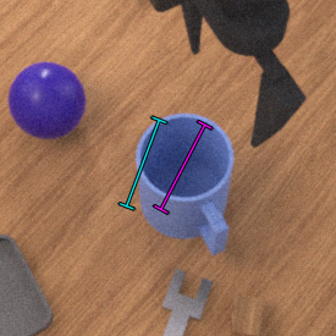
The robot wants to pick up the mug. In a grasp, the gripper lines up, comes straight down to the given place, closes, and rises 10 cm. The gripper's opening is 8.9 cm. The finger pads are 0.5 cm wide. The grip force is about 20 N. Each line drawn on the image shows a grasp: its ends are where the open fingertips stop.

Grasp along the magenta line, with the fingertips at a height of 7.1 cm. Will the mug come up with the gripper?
Yes.
